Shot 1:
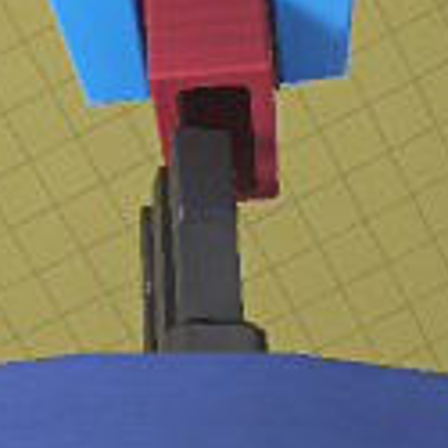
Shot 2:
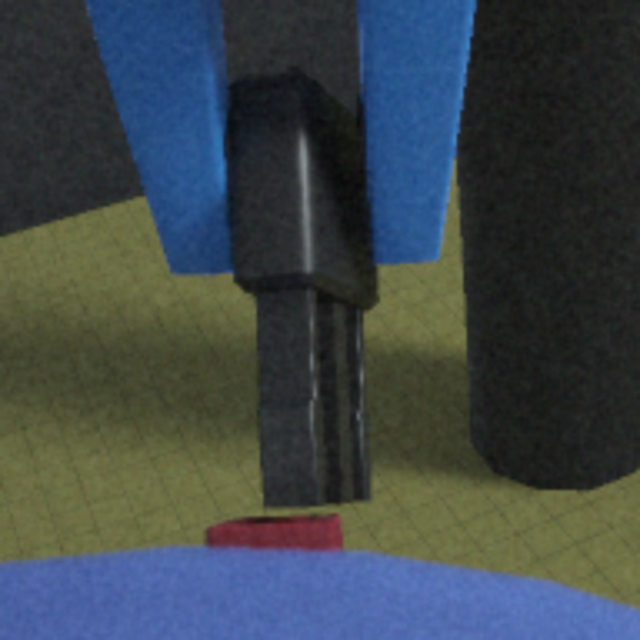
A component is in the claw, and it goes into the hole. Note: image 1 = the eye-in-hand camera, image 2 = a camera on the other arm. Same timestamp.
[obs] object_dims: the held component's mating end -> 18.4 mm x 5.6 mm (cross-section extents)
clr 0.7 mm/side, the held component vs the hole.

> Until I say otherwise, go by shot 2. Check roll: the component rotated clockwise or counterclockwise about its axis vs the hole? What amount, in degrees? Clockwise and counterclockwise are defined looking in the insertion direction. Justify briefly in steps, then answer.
Across its tip, its midline runs from (294, 506) to (348, 503)
Matched to the hole, that would run from (292, 506) to (349, 503)
So it's rolled about 17° clockwise
Final answer: Clockwise, 17 deg
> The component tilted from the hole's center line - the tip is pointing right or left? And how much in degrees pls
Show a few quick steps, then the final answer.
Tip at (320, 505)
30 mm back along its center line: (307, 205)
If it were straight, that would be at (307, 205)
The difference has a component of 0.0 px left
At about 9.89 px/mm, that's 0.0 / 9.89 = 0.0 mm
Its rear end leans asin(0.0 / 30) = 0° that way
Final answer: 0 deg
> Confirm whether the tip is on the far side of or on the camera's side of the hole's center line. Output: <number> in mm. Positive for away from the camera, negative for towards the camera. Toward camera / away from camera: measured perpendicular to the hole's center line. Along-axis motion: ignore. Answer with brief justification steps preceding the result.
Shot 2: tip at (320, 505), hole at (280, 519)
Shot 1: tip at (182, 174), hole at (218, 144)
Let g be the gap along the axis, d the offset away from shot 2's camera, and s the offset to the right in shot 2
s ≈ 4.0 mm
In shot 2 it looks 1.3 mm out along the axis: 1.0 g + 0.03 d = 1.3
In shot 1 it looks 2.7 mm out along the axis: 0.85 g + 0.53 d + 0.04 s = 2.7
Solving: g = 1.2 mm, d = 2.8 mm
Final answer: 2.8
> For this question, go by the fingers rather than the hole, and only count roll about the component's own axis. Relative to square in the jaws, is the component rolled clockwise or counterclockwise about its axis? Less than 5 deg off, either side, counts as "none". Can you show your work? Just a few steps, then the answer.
Across its tip, its midline runs from (294, 506) to (348, 503)
Square in the fingers, that would run from (292, 506) to (349, 503)
So it's rolled about 17° clockwise
Final answer: Clockwise
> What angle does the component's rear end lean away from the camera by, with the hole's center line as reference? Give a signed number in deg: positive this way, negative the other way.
0
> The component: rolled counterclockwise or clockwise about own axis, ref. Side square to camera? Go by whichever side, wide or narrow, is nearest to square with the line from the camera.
Clockwise
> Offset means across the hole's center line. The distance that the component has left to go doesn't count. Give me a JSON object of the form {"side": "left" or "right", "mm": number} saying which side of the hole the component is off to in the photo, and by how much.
{"side": "right", "mm": 4.0}
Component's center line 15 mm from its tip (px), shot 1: (189, 314)
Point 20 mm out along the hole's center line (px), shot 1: (232, 335)
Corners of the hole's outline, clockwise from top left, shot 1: (173, 89), (250, 82), (258, 191), (191, 197)
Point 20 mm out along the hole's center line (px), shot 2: (271, 311)
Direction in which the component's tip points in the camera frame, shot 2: [0.04, 0.98, -0.22]
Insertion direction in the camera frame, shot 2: [0.04, 0.98, -0.22]
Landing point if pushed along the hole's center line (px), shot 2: (321, 516)
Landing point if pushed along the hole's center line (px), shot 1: (182, 164)
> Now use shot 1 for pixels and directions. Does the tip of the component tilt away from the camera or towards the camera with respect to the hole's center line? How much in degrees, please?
0 deg
